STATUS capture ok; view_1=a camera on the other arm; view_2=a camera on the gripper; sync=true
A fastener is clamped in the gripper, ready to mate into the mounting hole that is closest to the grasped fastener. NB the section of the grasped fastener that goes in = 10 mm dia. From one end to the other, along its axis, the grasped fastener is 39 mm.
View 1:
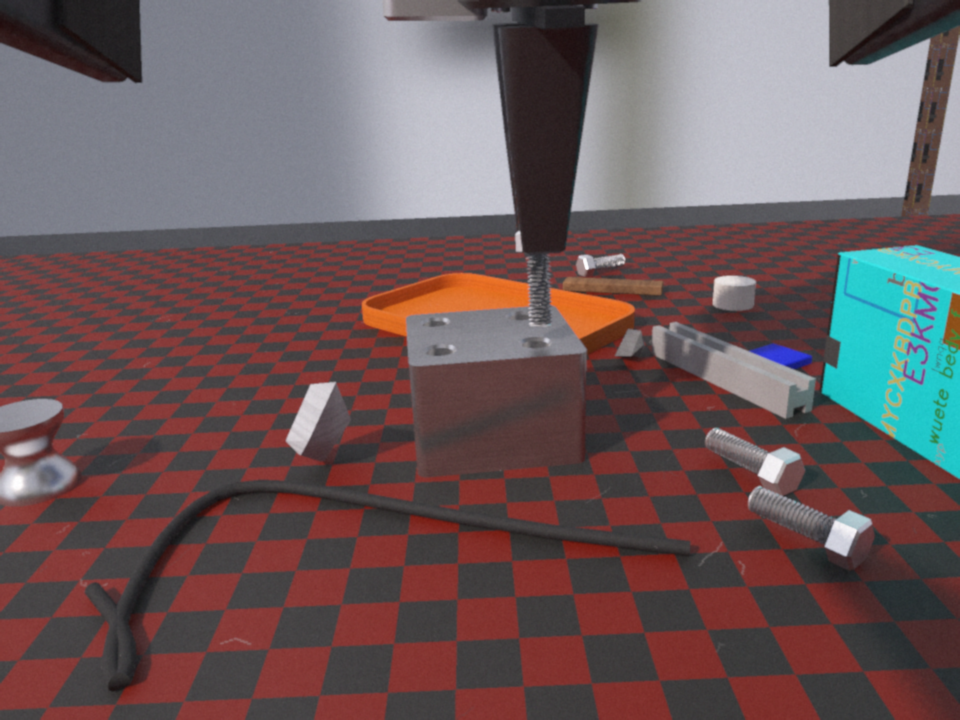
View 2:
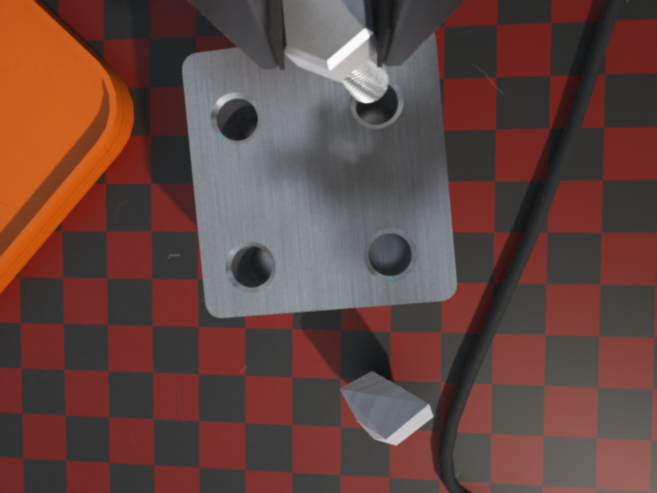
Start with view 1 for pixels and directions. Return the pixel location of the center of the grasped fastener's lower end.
(541, 325)
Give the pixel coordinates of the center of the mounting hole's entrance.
(535, 342)
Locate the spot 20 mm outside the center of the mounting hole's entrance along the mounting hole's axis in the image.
(534, 296)
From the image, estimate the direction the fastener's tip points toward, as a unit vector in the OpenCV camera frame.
[0.06, 0.98, 0.18]
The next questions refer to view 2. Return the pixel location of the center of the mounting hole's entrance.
(376, 101)
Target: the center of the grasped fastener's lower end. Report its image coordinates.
(368, 83)
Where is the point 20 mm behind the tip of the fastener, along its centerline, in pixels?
(349, 53)
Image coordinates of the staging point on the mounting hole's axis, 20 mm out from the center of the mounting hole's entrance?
(377, 75)
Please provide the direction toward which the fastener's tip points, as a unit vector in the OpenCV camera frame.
[0.28, -0.04, 0.96]
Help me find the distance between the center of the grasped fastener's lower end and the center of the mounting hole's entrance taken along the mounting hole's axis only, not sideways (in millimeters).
7 mm
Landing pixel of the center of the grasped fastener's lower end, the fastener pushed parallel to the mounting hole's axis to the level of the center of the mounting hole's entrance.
(369, 91)
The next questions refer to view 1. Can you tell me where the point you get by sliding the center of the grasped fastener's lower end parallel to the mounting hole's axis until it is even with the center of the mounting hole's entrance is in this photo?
(541, 340)
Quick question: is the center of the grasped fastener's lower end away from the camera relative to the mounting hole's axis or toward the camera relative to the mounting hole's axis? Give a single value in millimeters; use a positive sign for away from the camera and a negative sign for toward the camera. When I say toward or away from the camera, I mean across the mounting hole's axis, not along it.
2
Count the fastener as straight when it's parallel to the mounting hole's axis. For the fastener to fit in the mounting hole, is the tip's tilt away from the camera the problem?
No
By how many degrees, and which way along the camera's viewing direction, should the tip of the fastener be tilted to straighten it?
11° away from the camera
